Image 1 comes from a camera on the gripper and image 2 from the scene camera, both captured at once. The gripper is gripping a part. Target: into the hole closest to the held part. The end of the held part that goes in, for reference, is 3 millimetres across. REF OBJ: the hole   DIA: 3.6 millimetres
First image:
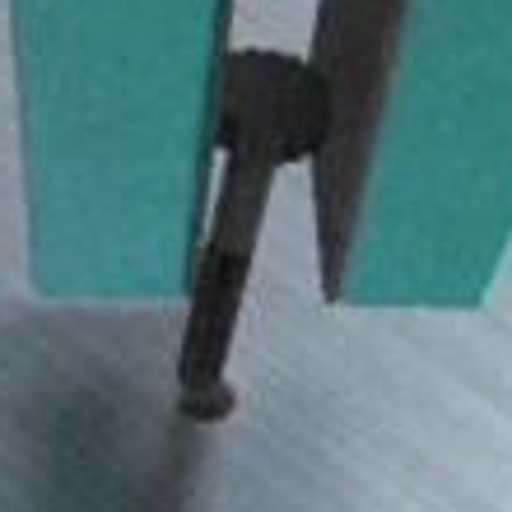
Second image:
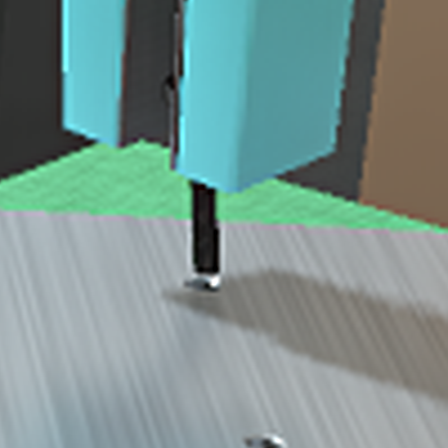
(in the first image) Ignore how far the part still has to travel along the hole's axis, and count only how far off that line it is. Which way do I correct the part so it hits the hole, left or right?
right

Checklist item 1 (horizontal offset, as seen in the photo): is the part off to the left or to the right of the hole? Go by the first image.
Left

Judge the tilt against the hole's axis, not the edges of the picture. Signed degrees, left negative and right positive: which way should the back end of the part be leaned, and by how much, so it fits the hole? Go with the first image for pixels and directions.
-2°

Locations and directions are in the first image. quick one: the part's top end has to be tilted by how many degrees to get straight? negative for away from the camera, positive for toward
+10°

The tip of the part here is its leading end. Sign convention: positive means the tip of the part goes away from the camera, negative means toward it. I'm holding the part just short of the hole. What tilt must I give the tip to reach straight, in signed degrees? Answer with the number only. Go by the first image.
10

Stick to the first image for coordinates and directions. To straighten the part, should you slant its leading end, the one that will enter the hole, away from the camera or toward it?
away
